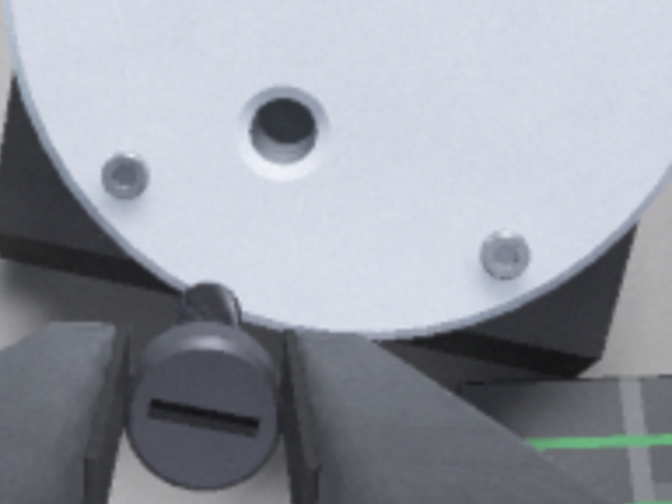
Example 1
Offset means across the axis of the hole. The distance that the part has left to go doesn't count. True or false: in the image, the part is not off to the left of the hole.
False
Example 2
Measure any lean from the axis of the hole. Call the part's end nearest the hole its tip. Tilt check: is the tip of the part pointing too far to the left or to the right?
left
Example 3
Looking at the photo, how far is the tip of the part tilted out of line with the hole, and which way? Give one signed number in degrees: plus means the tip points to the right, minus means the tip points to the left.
-4.2°
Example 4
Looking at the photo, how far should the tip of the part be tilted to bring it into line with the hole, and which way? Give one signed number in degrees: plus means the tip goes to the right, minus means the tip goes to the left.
4.2°
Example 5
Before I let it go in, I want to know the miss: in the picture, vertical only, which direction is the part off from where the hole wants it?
Down
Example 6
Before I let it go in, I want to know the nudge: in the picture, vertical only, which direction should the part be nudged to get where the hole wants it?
Up
